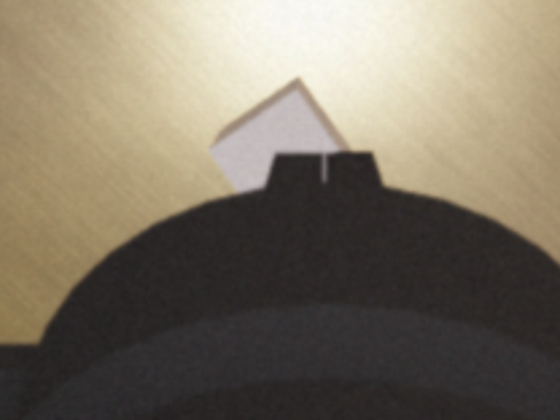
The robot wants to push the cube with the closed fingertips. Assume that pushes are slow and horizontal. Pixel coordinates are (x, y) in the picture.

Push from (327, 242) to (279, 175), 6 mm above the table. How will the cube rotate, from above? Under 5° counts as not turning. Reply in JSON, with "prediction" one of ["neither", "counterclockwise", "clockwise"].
{"prediction": "clockwise"}
